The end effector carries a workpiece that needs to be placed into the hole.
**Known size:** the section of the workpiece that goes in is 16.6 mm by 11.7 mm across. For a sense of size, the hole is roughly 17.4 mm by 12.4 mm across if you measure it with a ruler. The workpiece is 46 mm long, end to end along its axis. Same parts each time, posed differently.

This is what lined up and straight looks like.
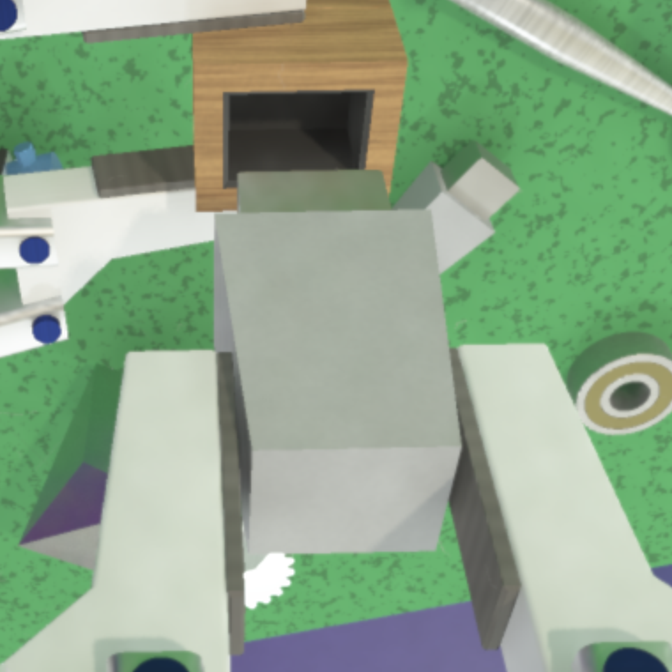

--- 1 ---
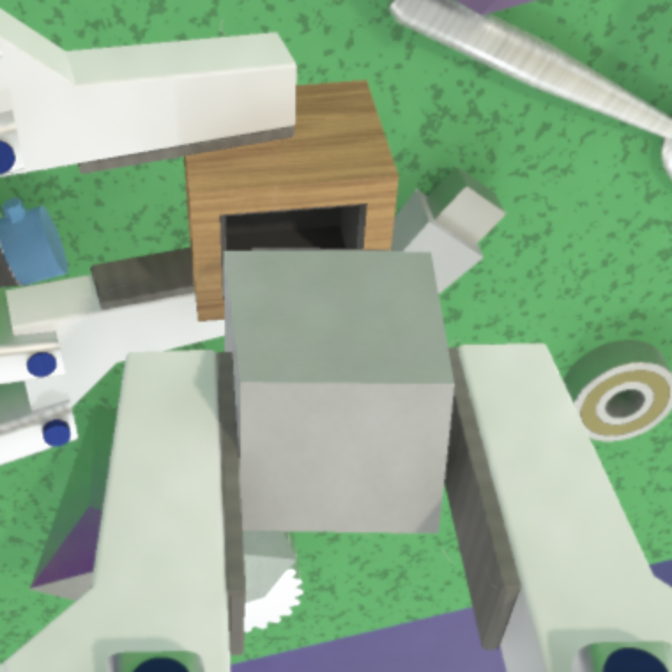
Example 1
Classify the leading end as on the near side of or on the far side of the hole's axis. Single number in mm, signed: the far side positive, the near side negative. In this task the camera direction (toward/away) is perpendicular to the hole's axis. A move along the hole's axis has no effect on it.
-0.8

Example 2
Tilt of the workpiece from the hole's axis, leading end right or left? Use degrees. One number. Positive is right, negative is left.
1

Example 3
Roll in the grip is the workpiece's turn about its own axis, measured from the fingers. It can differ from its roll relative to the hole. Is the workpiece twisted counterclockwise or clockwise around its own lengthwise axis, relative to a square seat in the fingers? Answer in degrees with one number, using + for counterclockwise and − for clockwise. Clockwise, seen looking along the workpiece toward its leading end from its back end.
0

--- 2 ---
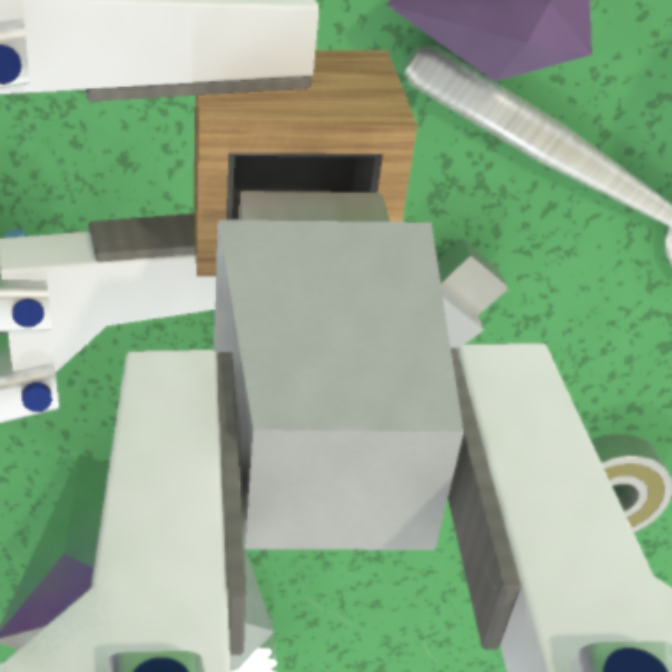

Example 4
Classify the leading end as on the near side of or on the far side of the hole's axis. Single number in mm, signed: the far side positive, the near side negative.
0.0

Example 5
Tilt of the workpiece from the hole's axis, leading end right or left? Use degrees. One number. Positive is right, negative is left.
1

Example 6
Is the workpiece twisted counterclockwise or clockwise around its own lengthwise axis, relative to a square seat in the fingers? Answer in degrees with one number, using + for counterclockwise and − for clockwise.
-2

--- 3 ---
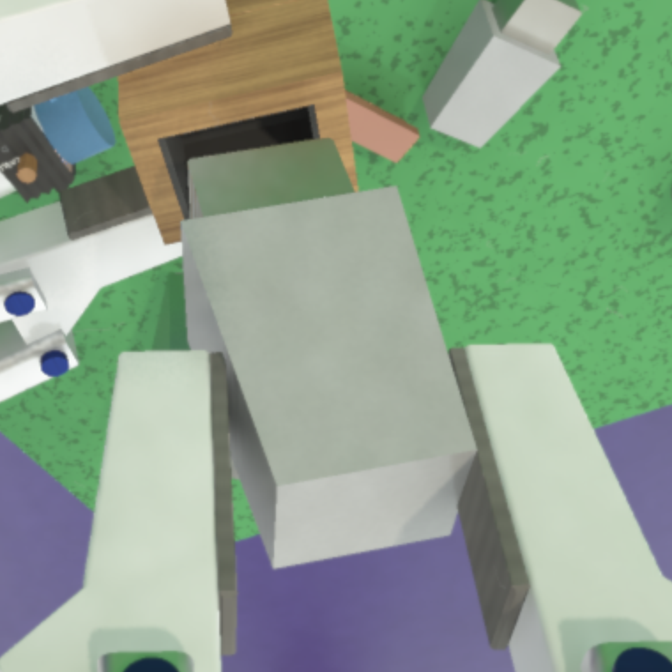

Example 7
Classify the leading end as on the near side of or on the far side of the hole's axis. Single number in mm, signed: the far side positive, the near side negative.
-3.6

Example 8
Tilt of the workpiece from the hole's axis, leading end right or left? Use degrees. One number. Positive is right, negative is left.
-8

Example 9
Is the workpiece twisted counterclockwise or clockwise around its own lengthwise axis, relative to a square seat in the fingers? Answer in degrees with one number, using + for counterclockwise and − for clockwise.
1

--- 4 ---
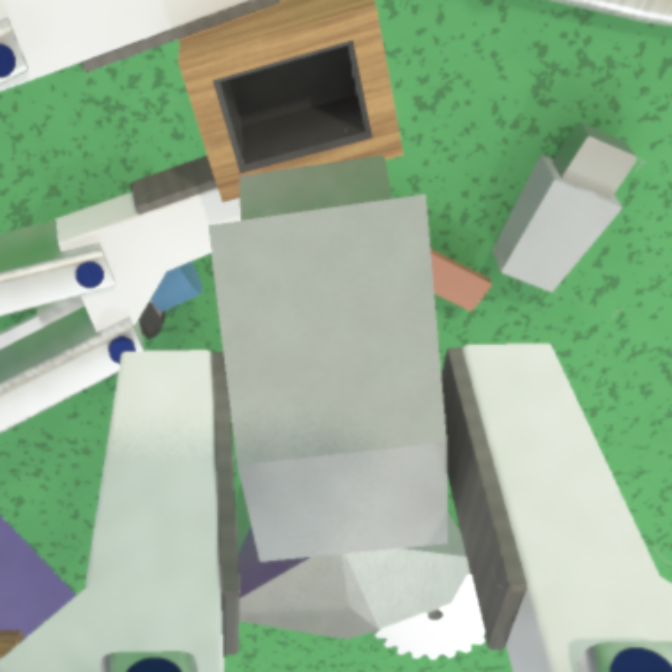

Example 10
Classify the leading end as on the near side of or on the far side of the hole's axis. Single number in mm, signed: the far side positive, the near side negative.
1.4

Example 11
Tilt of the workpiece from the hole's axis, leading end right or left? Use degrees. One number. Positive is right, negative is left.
1

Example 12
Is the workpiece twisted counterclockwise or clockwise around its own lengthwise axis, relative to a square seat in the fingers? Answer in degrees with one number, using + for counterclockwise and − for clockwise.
10

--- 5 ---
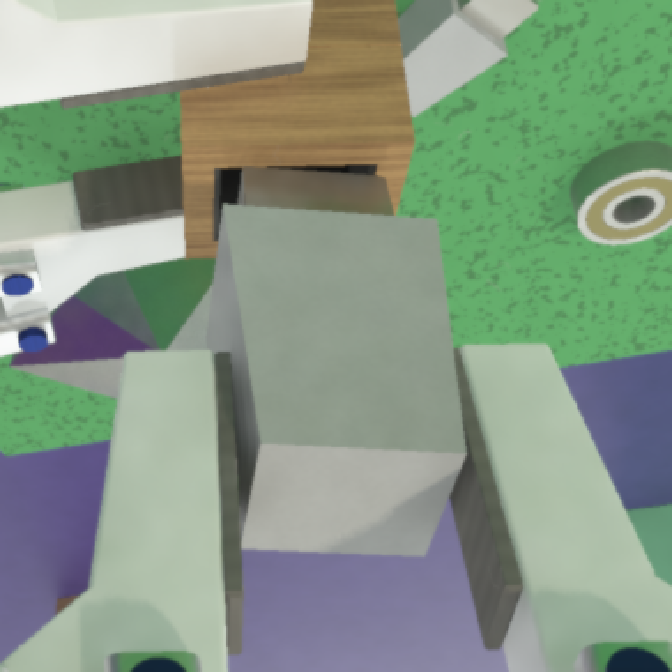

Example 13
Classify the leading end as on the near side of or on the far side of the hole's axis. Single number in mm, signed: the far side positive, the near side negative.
-1.1

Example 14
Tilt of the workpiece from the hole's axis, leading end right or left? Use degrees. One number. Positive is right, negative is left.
-2

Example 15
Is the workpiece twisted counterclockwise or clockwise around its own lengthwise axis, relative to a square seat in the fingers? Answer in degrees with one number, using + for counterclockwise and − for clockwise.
-6
